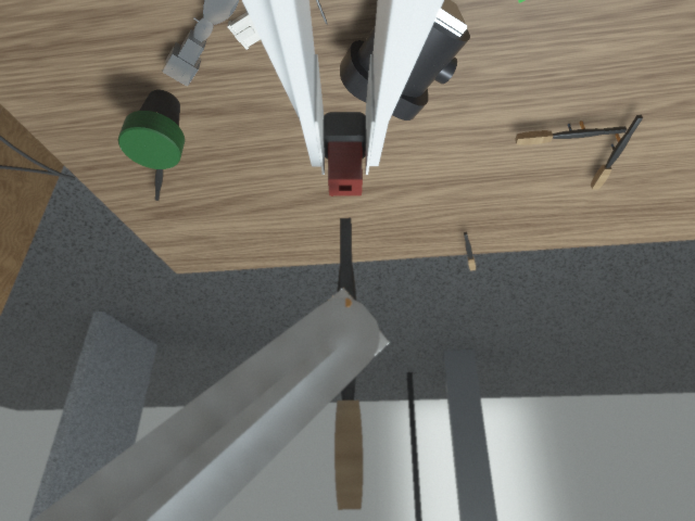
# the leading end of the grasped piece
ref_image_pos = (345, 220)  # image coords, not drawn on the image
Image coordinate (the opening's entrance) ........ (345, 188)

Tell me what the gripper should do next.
It's lined up and straight, so push it straight in.
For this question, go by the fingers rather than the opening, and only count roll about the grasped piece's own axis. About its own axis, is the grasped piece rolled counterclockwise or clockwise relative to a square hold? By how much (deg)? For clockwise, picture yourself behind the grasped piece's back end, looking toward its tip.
Hard to tell from this view: probably between 19° clockwise and 25° counterclockwise. I'd look again from closer, or from another side.
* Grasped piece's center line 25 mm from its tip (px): (346, 300)
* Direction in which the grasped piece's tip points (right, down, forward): [-0.02, -0.95, 0.31]
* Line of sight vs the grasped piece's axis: 66°
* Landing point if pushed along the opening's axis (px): (345, 187)
